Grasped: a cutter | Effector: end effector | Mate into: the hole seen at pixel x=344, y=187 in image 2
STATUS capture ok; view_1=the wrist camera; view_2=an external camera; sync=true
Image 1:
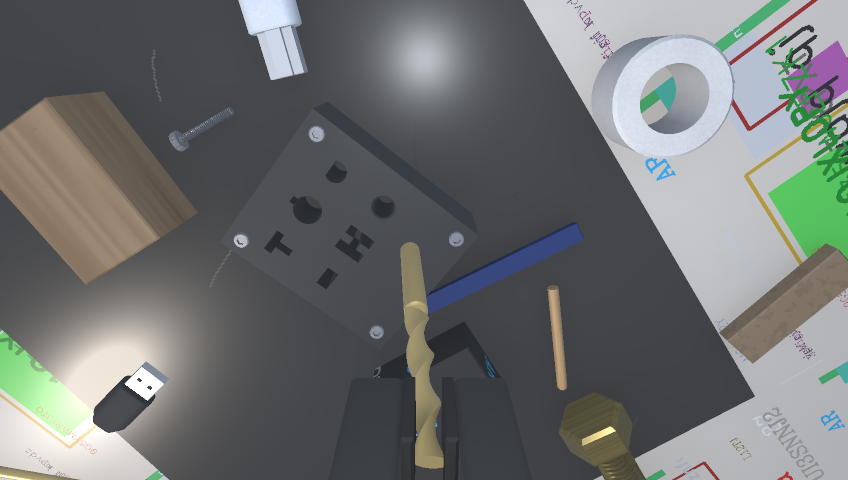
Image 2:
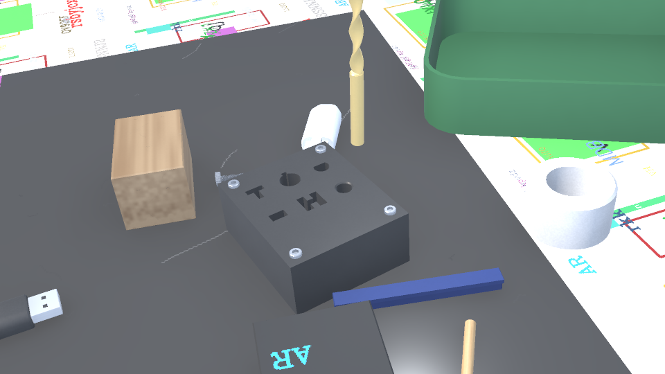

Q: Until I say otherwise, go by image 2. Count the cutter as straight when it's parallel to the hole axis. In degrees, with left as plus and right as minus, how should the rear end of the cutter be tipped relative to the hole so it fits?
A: +2°

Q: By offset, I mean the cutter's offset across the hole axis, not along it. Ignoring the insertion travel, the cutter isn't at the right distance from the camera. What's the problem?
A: It's too close to the camera.

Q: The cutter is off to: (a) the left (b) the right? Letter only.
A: b

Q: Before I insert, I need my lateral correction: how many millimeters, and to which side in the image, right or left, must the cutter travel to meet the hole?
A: 7.0 mm, left

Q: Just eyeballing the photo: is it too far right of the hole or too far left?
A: It's too far right.

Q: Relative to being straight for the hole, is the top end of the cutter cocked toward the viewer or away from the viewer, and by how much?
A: Toward the viewer, 4°
